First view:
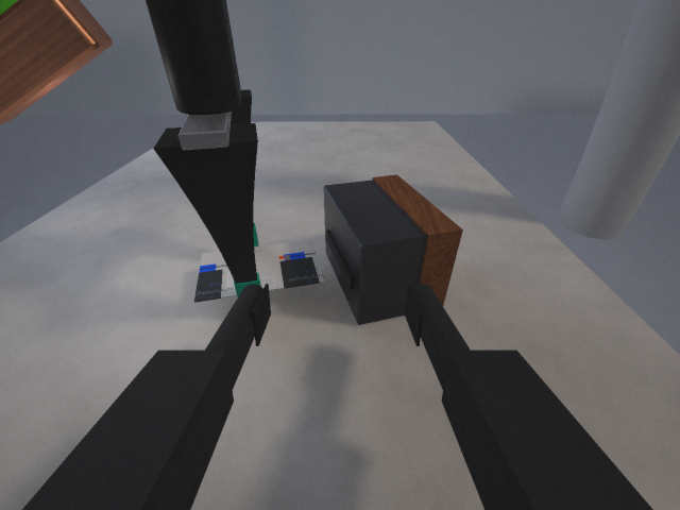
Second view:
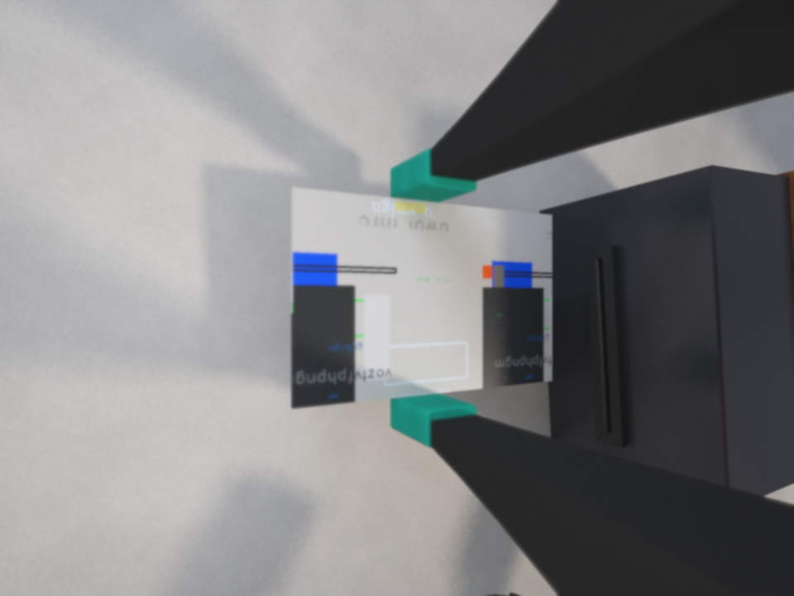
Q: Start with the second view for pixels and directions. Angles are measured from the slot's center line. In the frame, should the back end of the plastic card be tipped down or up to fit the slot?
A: down
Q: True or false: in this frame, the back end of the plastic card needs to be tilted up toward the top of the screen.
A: False
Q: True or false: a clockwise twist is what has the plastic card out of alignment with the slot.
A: True
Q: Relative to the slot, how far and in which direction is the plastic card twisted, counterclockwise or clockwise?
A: It's twisted 2° clockwise.
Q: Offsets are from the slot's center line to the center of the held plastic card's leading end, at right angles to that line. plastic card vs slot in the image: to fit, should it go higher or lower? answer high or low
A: low
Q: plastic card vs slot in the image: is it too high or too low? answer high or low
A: high
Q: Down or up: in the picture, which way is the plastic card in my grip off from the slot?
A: up
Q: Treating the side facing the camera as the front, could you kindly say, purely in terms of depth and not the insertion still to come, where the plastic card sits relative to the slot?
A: Behind it
